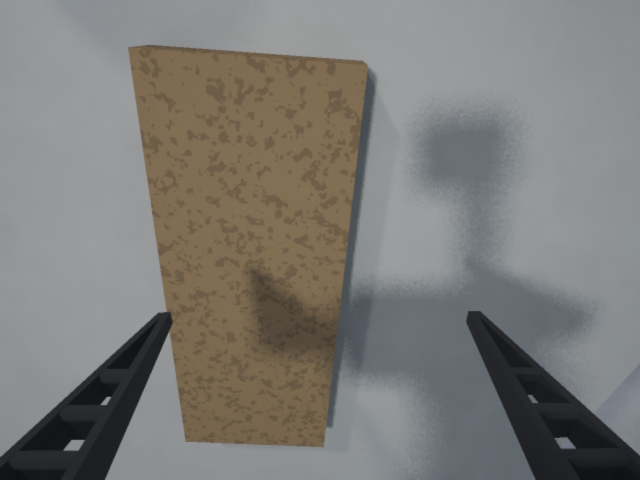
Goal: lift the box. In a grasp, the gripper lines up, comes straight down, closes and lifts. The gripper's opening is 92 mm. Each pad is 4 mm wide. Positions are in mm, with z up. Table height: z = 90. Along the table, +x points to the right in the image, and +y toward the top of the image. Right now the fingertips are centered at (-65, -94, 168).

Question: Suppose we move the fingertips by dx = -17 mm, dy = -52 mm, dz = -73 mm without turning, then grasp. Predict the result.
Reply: A finger hits the box on the way in.
